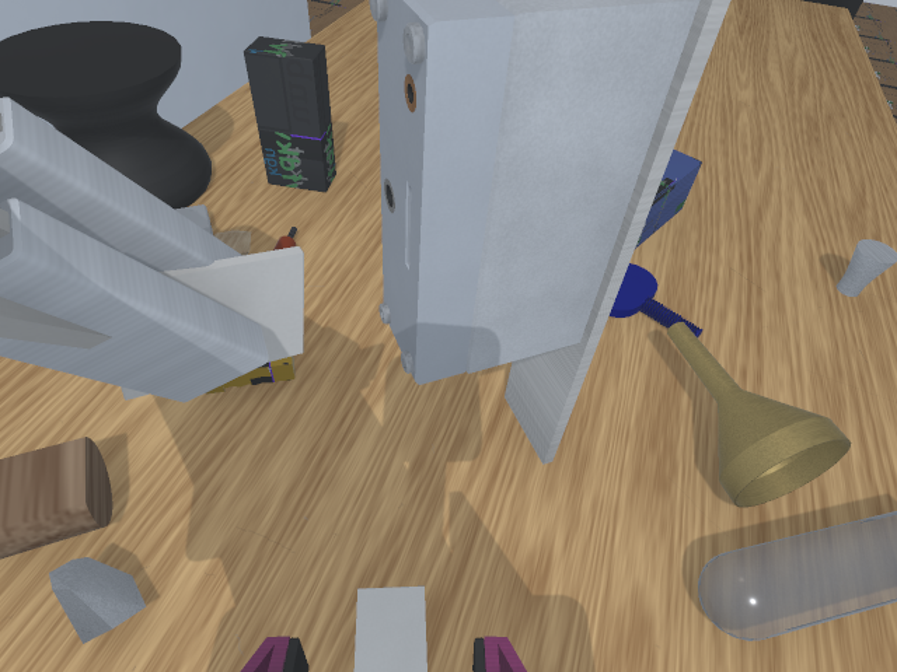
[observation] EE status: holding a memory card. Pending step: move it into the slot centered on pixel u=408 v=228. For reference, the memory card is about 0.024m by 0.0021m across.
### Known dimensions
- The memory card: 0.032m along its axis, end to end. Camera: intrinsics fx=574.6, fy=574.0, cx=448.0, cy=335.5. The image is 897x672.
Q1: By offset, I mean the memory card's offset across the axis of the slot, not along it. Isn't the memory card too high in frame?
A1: No

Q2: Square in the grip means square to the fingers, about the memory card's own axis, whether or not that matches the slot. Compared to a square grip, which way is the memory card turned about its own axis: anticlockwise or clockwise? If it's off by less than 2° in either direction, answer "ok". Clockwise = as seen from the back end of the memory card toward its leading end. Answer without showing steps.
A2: Anticlockwise

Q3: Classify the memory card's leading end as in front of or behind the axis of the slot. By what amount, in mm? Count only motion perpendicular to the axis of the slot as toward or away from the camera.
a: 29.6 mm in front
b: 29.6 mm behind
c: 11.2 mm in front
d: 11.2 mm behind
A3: a

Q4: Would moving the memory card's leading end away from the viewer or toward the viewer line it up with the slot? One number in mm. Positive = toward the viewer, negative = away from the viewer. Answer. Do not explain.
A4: -29.6

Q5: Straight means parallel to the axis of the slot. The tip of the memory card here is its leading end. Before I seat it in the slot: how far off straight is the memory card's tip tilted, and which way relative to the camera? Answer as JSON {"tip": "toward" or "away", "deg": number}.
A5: {"tip": "away", "deg": 11.9}

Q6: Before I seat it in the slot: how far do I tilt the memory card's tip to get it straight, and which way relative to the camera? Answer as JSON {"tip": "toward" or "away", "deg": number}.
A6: {"tip": "toward", "deg": 11.9}
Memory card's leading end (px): (302, 302)
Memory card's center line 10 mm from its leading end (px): (247, 315)
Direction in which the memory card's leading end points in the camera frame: [0.84, -0.24, 0.49]

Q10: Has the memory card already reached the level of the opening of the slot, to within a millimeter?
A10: No
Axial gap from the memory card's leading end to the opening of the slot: 31.5 mm
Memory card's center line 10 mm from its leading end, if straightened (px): (246, 314)
